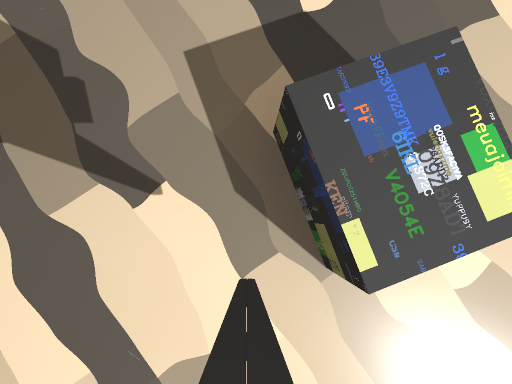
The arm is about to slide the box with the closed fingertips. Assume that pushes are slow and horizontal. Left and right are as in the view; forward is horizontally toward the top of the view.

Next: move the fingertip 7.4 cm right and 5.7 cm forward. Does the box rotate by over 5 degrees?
No
